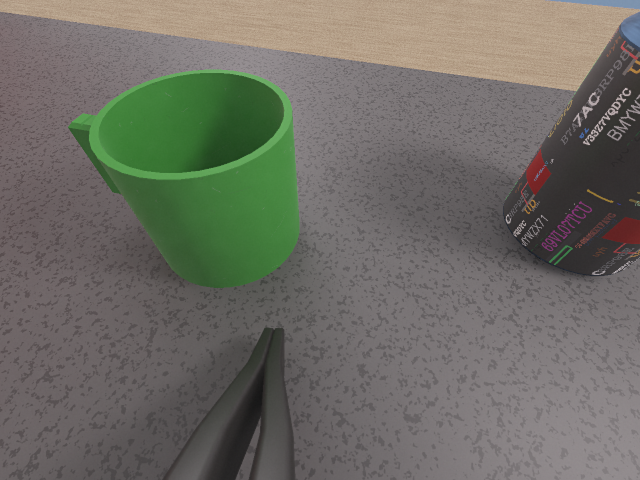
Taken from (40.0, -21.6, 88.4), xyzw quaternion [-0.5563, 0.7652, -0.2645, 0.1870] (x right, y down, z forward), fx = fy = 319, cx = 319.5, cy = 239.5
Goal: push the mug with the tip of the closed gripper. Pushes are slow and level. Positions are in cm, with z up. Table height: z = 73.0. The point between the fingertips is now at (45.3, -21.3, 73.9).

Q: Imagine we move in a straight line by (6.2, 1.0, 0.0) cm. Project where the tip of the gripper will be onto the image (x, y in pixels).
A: (232, 249)

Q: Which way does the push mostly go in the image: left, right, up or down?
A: up

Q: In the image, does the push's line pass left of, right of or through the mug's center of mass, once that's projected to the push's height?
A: Through it

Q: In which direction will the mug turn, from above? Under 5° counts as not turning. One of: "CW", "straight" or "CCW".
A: straight
